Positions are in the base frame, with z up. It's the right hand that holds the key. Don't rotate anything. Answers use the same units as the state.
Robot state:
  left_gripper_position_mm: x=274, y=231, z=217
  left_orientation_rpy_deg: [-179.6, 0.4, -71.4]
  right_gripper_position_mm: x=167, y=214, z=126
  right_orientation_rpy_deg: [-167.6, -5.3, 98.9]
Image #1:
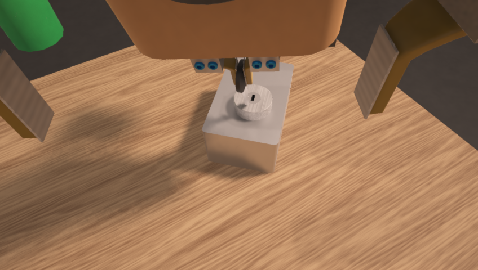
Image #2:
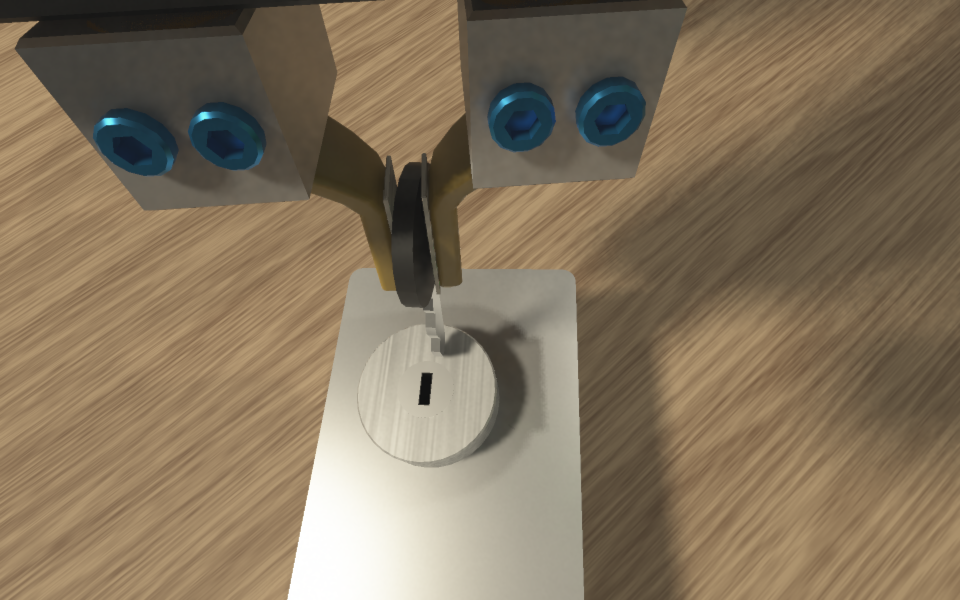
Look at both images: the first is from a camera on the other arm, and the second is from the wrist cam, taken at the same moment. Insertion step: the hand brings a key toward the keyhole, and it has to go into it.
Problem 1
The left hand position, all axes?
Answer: x=274, y=231, z=217
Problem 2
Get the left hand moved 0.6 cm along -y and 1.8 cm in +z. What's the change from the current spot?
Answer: x=0, y=-6, z=18
